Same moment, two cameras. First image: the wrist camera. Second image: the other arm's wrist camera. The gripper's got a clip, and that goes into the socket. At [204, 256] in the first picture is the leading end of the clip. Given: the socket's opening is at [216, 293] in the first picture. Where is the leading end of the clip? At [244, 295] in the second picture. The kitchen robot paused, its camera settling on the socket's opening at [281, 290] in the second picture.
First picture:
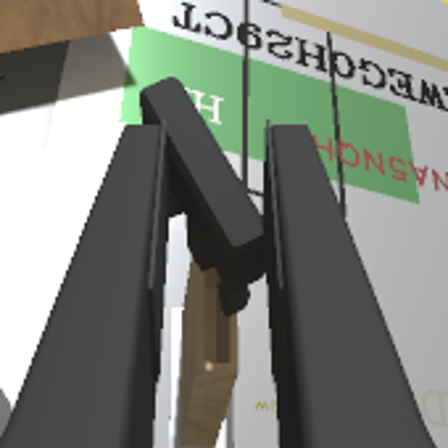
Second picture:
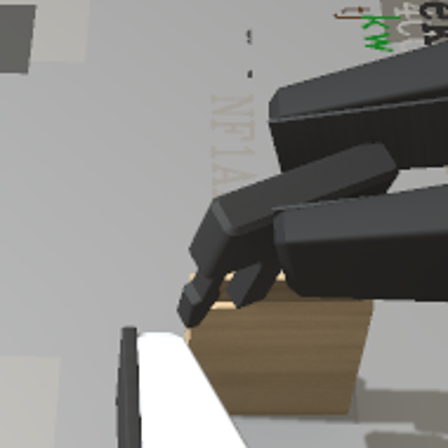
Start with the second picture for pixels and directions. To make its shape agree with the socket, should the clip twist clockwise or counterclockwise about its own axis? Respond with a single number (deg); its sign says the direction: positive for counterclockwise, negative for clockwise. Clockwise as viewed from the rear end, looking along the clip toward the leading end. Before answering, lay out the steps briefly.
Across its leading end, its midline runs from [238, 285] to [249, 305]
Matched to the socket, that would run from [243, 284] to [244, 306]
So it's rolled about 28° counterclockwise
So: -28

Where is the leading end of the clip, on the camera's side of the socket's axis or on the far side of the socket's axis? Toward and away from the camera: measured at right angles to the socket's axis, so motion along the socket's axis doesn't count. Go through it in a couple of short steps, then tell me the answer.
The second picture: leading end at [244, 295], socket at [281, 290]
The first picture: leading end at [204, 256], socket at [216, 293]
Let g be the gap along the axis, d the offset away from the second picture's camera, and s the offset to the right in the second picture
s ≈ -6.2 mm
In the second picture it looks -1.9 mm out along the axis: 0.57 g + 0.82 d + 0.01 s = -1.9
In the first picture it looks -3.6 mm across the axis (right is positive): 1.0 d + 0.02 s = -3.6
Solving: g = 1.8 mm, d = -3.5 mm
So: Camera's side

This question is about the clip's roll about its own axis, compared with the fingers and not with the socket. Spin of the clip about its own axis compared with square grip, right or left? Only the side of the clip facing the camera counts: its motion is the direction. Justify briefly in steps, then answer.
Across its leading end, its midline runs from [238, 285] to [249, 305]
Square in the fingers, that would run from [243, 284] to [244, 306]
So it's rolled about 28° right
So: Right

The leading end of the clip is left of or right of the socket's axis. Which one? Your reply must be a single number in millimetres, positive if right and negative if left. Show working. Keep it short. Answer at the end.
Leading end at [244, 295], socket at [281, 290]
Gap along the axis ≈ 1.9 mm
Pushed straight in, it lands at [243, 301]
Its miss has a component of 36.0 px left
Scale that way ≈ 5.85 px/mm
Offset = 36.0 / 5.85 = 6.2 mm
So: -6.2

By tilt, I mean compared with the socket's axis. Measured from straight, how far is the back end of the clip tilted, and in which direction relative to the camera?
5°, toward the camera

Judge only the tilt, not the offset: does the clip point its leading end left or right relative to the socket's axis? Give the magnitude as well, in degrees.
12° left

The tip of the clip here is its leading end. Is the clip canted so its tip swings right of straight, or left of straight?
Left
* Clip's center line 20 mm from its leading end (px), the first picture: [203, 208]
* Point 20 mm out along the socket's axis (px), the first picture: [230, 230]
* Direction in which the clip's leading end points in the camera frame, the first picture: [0.00, 0.50, 0.87]
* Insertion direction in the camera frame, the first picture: [-0.11, 0.65, 0.75]
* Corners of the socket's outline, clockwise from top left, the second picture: [198, 279], [363, 278], [365, 301], [199, 301]
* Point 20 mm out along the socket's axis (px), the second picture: [292, 220]
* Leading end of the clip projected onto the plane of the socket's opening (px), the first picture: [203, 262]

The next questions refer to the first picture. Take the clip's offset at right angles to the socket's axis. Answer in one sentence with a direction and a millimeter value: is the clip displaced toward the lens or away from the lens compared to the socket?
It is displaced 6.2 mm away from the lens.

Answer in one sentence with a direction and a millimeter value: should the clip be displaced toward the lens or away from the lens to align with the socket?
It should be displaced 6.2 mm toward the lens.

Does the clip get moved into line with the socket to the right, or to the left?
right

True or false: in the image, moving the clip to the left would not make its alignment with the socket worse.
False
